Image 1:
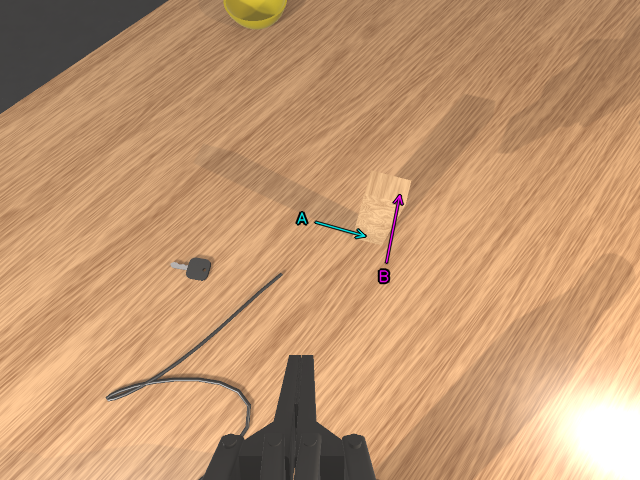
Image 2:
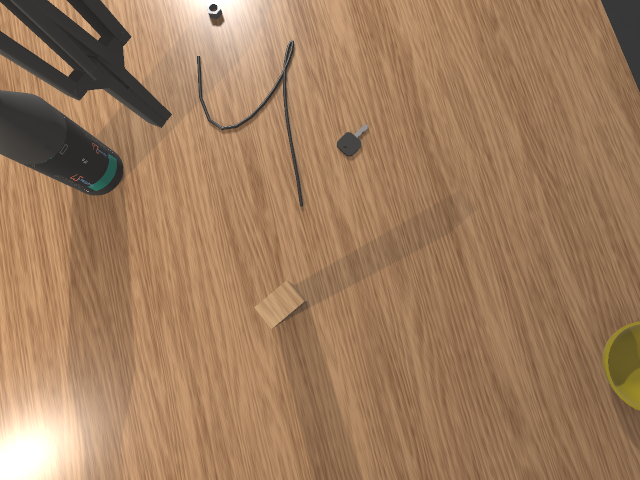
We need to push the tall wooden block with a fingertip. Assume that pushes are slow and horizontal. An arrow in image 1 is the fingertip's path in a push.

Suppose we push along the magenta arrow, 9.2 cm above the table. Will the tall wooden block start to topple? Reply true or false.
true
